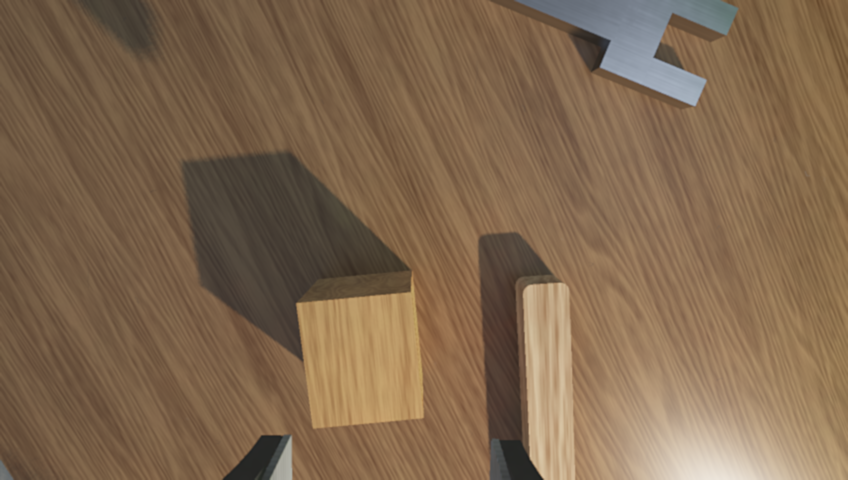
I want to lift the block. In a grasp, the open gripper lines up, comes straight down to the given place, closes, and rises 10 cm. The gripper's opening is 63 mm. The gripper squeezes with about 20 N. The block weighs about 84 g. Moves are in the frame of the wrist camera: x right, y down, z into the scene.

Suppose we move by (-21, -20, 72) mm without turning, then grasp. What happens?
It's held firmly, and lifts cleanly.
